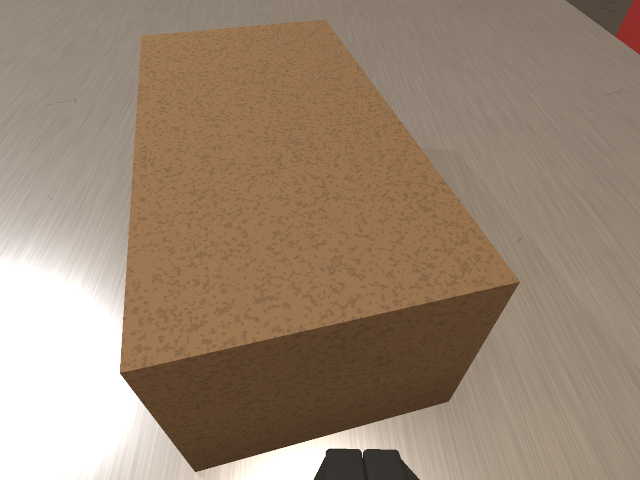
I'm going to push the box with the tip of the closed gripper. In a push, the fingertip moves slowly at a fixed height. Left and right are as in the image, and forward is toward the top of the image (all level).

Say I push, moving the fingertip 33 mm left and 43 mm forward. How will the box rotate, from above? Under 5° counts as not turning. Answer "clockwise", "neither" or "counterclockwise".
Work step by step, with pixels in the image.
The push goes from [361, 463] to [239, 300].
In the image, it goes mostly up.
The center of mass is at [274, 194]. Projected to the push's height, it's at [272, 172].
The push's line passes left of the center of mass.
Pushing up, left of the center of mass, turns it clockwise.
Answer: clockwise

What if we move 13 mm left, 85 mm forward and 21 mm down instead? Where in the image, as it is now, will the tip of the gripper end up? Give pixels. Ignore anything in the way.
[308, 242]

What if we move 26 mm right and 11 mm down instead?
[467, 476]
